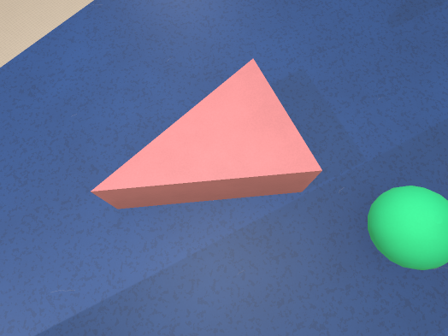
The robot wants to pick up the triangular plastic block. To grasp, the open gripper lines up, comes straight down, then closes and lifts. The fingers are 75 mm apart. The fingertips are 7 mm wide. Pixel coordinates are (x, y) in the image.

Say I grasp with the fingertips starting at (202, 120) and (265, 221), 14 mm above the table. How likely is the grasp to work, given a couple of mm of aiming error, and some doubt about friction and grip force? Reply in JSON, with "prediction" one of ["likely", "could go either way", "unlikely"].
{"prediction": "likely"}
